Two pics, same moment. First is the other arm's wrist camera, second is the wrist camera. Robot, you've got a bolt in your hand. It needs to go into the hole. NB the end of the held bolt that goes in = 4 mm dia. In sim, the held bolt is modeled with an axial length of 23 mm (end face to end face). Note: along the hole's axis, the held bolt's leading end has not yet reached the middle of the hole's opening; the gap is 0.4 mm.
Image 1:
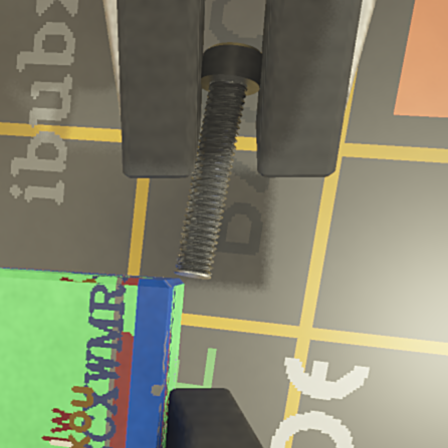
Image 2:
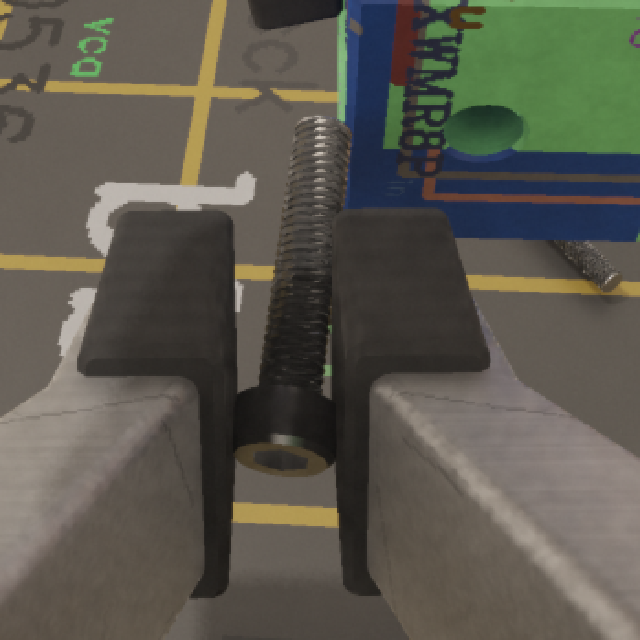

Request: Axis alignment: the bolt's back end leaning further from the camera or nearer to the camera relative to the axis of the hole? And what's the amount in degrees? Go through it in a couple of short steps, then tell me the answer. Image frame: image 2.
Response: If it were straight, the bolt would be seen about 51° from end-on
It's seen about 56° from end-on
Its back end leans 56 - 51 = 5° further from the camera, so its leading end points nearer to the camera
So: Further, 5 degrees

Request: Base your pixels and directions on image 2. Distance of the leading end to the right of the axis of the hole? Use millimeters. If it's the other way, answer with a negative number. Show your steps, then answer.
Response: Leading end at [323, 131], hole at [483, 134]
Gap along the axis ≈ 0.4 mm
Pushed straight in, it lands at [323, 125]
Its miss has a component of 159.5 px to the left
Scale that way ≈ 14.84 px/mm
Offset = 159.5 / 14.84 = 10.7 mm
So: -10.7

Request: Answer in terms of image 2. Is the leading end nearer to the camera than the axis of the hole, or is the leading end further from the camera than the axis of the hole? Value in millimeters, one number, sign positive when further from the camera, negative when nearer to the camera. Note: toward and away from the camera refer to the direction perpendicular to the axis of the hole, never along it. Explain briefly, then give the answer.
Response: Image 2: leading end at [323, 131], hole at [483, 134]
Image 1: leading end at [191, 276], hole at [90, 274]
Let g be the gap along the axis, d the offset away from image 2's camera, and s the offset to the right in image 2
s ≈ -10.7 mm
In image 2 it looks -1.2 mm out along the axis: 0.78 g + 0.63 d + 0.05 s = -1.2
In image 1 it looks 0.4 mm out along the axis: 1.0 g + 0.01 d = 0.4
Solving: g = 0.4 mm, d = -1.6 mm
So: -1.6

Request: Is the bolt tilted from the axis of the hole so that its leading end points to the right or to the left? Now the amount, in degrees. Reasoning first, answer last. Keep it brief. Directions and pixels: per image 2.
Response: Leading end at [323, 131]
20 mm back along its center line: [286, 411]
If it were straight, that would be at [320, 400]
The difference has a component of 36.6 px to the left
At about 17.2 px/mm, that's 36.6 / 17.2 = 2.1 mm
Its back end leans asin(2.1 / 20) = 6° that way, so its leading end points to the right
So: Right, 6 degrees
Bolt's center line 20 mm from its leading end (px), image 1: [229, 82]
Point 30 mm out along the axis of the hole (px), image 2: [524, 573]
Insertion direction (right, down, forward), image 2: [0.02, -0.78, 0.62]
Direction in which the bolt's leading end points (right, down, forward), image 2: [0.12, -0.83, 0.55]
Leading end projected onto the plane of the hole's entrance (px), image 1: [191, 280]

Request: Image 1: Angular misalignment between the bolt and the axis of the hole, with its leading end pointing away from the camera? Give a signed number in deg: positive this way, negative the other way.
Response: -5
